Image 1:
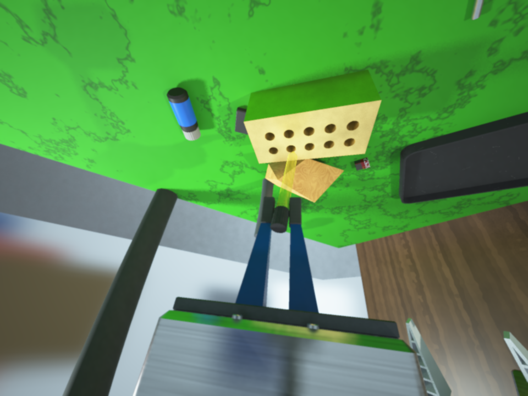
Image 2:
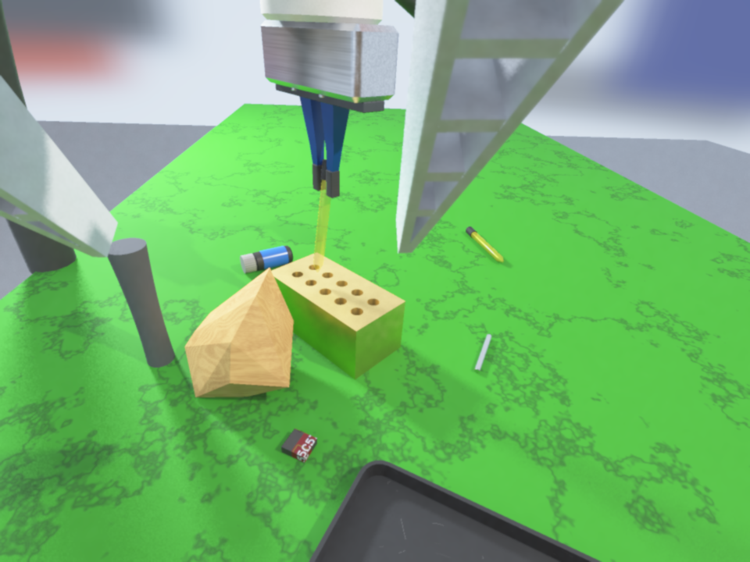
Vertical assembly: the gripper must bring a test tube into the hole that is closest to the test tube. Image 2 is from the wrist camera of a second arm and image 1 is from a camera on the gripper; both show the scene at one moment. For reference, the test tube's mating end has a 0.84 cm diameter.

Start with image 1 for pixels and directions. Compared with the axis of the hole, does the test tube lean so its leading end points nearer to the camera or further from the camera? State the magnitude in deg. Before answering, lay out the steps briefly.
If it were straight, the test tube would be seen about 44° from end-on
It's seen about 31° from end-on
Its tail end leans 44 - 31 = 13° nearer to the camera, so its leading end points further from the camera
Answer: Further, 13 degrees

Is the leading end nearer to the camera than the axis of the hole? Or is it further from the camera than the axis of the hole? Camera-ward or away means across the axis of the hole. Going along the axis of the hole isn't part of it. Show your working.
Image 1: leading end at (293, 152), hole at (291, 148)
Image 2: leading end at (317, 271), hole at (310, 282)
Let g be the gap along the axis, d the offset away from image 1's camera, and s the offset to the right in image 1
s ≈ 2.5 mm
In image 1 it looks 3.3 mm out along the axis: 0.68 g + 0.73 d - 0.01 s = 3.3
In image 2 it looks 8.9 mm out along the axis: 0.84 g - 0.27 d - 0.46 s = 8.9
Solving: g = 10.3 mm, d = -5.1 mm
Answer: Nearer

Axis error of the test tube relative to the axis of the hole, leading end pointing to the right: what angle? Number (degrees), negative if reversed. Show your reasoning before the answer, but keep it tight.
Leading end at (293, 152)
50 mm back along its center line: (286, 186)
If it were straight, that would be at (292, 195)
The difference has a component of 6.1 px to the left
At about 1.26 px/mm, that's 6.1 / 1.26 = 4.8 mm
Its tail end leans asin(4.8 / 50) = 6° that way, so its leading end points to the right
Answer: 6
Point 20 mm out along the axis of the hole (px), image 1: (290, 163)
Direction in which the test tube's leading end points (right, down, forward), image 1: [0.22, -0.70, 0.68]
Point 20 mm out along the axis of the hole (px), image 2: (310, 262)
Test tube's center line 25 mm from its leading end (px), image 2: (320, 242)
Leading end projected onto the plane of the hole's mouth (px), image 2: (317, 282)
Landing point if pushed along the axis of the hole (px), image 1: (293, 144)

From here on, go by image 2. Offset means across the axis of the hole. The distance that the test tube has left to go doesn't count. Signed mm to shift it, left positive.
5.6 mm

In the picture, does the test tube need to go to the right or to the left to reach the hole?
It needs to go to the left.
